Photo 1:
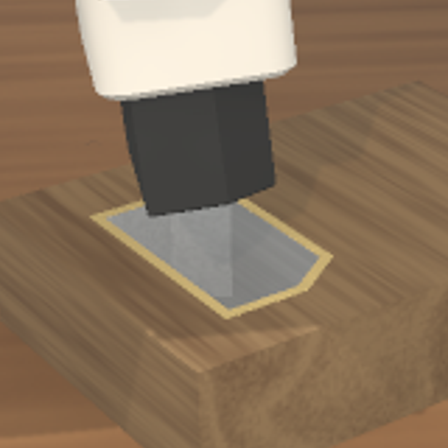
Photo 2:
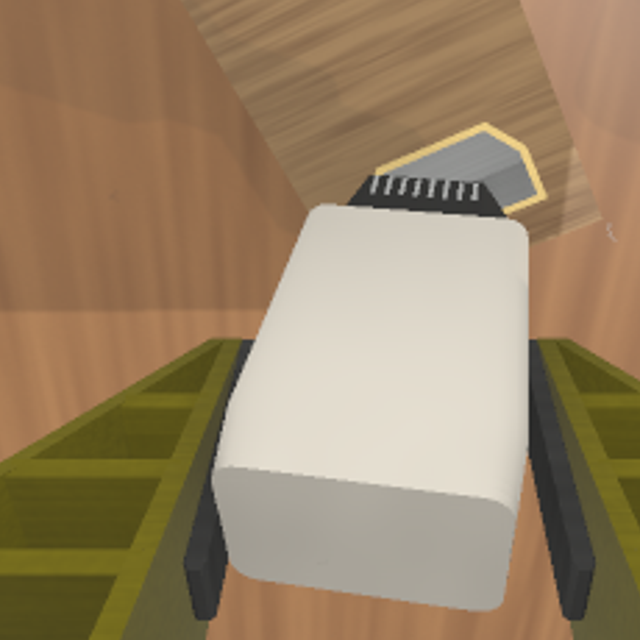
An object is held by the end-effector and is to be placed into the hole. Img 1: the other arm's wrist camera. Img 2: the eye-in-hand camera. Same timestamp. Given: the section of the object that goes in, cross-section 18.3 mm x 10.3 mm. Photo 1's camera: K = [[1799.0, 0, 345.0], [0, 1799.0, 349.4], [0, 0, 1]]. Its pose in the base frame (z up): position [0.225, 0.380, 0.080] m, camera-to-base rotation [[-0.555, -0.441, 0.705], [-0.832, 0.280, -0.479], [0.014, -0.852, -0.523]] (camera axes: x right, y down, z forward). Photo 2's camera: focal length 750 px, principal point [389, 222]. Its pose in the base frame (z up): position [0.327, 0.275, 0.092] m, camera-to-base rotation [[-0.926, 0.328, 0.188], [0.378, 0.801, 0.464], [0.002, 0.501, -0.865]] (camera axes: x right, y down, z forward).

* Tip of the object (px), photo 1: [201, 172]
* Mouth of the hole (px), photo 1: [220, 244]
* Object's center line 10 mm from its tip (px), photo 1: [184, 51]
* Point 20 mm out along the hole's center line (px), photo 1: [214, 7]
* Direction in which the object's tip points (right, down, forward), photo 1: [0.10, 0.91, 0.40]
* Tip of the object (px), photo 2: [425, 215]
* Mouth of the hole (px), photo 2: [450, 188]
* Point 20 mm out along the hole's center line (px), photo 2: [464, 283]
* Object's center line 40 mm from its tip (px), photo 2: [364, 525]
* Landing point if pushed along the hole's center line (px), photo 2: [424, 195]
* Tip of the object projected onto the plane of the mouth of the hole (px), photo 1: [202, 227]
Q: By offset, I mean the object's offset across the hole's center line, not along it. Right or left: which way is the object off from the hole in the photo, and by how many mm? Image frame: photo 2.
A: Left, 3.2 mm
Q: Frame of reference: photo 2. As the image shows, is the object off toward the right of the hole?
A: No
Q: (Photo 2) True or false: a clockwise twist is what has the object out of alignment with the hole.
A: True
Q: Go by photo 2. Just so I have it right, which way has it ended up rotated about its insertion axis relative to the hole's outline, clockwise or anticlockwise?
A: Clockwise
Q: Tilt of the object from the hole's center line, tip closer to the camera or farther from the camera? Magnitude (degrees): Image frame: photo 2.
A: Closer, 4 deg
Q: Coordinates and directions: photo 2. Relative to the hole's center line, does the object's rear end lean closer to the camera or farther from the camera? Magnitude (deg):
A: Farther, 4 deg
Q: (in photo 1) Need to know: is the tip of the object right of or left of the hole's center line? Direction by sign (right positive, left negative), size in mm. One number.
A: -1.3
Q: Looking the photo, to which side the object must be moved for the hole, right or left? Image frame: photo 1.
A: Right
